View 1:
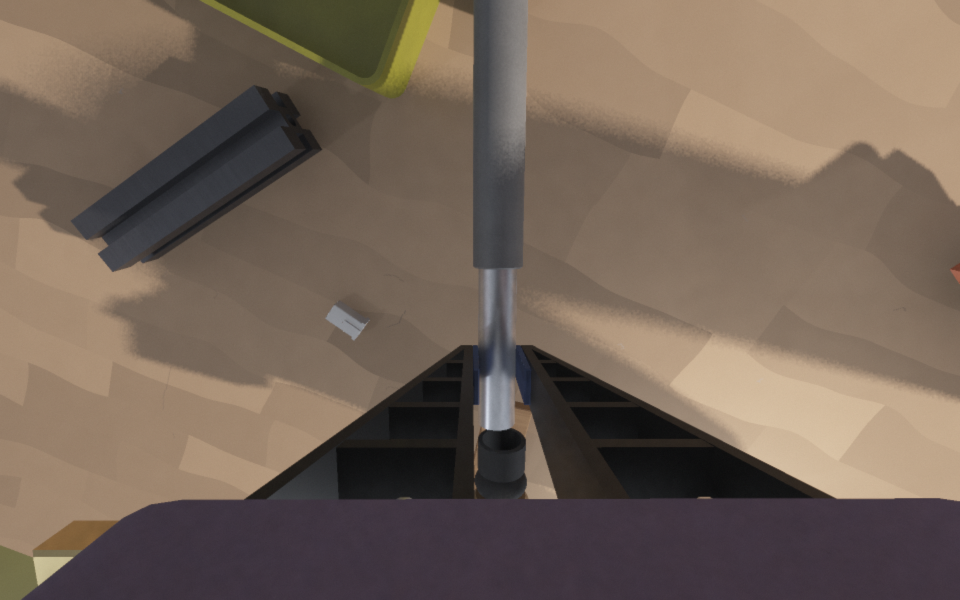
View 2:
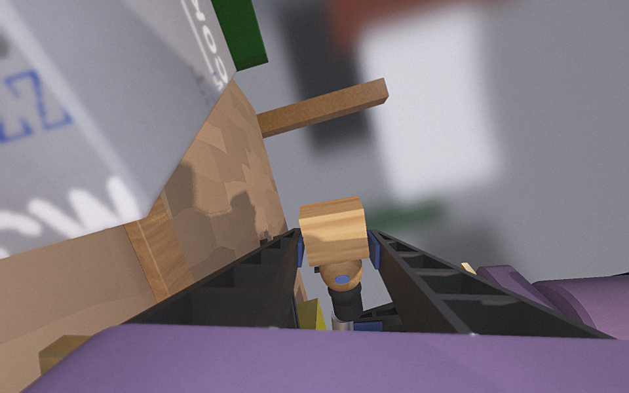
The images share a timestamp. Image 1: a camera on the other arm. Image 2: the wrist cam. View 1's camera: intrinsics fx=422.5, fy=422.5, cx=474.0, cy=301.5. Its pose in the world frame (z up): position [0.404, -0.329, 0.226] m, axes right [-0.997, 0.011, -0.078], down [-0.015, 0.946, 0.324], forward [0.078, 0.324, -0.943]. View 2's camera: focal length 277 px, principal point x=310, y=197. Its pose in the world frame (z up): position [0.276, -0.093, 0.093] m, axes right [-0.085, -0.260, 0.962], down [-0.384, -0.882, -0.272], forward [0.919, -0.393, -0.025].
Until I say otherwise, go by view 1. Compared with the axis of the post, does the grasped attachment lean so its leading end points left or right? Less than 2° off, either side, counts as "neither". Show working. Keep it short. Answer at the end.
Leading end at x=501, y=438
20 mm back along its center line: x=500, y=484
If it were straight, that would be at x=501, y=487
The difference has a component of 0.7 px left
At about 2.6 px/mm, that's 0.7 / 2.6 = 0.3 mm
Its tail end leans asin(0.3 / 20) = 1° that way, so its leading end points right
Answer: neither

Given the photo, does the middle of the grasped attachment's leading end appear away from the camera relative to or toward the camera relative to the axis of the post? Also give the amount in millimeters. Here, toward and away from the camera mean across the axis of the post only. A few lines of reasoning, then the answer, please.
View 1: leading end at x=501, y=438, post at x=496, y=422
View 2: leading end at x=348, y=310, post at x=342, y=314
Let g be the gap along the axis, d the offset away from view 1's camera, and s the offset to the right in view 1
s ≈ 2.3 mm
In view 1 it looks 6.0 mm out along the axis: 0.91 g - 0.42 d = 6.0
In view 2 it looks 4.2 mm across the axis (right is positive): -0.99 d + 0.12 s = 4.2
Solving: g = 4.8 mm, d = -4.0 mm
Answer: Toward, 4.0 mm

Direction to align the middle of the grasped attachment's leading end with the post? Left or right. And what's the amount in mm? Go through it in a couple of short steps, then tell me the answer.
Leading end at x=501, y=438, post at x=496, y=422
Gap along the axis ≈ 4.8 mm
Pushed straight on, it lands at x=502, y=426
Its miss has a component of 6.1 px right
Scale that way ≈ 2.64 px/mm
Offset = 6.1 / 2.64 = 2.3 mm
Answer: Left, 2.3 mm

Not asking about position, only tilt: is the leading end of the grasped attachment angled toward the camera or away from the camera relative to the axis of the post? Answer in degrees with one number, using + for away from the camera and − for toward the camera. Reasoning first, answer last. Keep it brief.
Leading end at x=501, y=438
20 mm back along its center line: x=500, y=484
If it were straight, that would be at x=501, y=487
The difference has a component of 3.0 px away from the camera
At about 1.52 px/mm, that's 3.0 / 1.52 = 2.0 mm
Its tail end leans asin(2.0 / 20) = 6° that way, so its leading end points toward the camera
Answer: -6

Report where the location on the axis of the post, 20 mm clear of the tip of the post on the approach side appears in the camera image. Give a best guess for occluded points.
x=495, y=470

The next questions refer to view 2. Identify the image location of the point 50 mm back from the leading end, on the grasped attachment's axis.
x=336, y=242

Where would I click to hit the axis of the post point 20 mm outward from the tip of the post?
x=340, y=289

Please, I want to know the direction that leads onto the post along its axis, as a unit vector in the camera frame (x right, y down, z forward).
[0.09, 0.92, 0.39]

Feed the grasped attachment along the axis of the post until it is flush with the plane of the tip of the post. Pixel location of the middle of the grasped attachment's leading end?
x=348, y=316

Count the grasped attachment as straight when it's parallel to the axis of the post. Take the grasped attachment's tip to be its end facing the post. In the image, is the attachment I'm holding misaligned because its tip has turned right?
Yes
